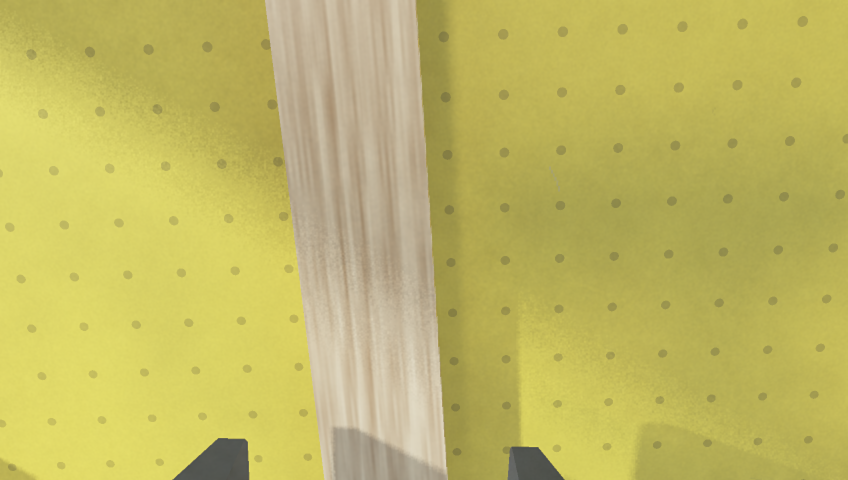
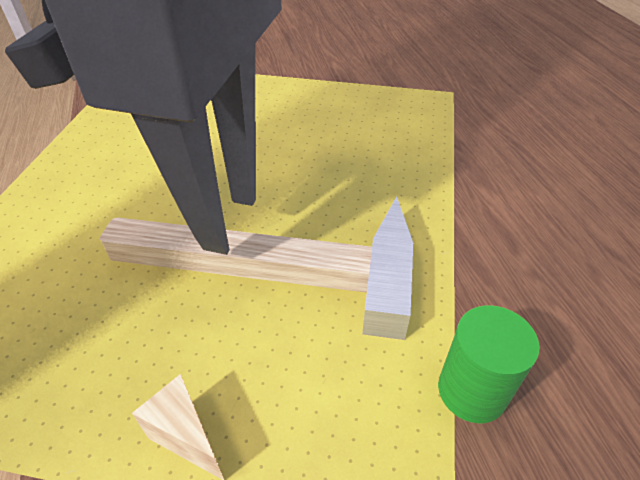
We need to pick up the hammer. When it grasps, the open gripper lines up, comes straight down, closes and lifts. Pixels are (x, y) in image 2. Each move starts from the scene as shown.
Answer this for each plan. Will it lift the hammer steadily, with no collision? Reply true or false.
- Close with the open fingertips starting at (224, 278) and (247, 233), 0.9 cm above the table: false
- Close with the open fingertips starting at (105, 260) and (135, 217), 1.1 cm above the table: false
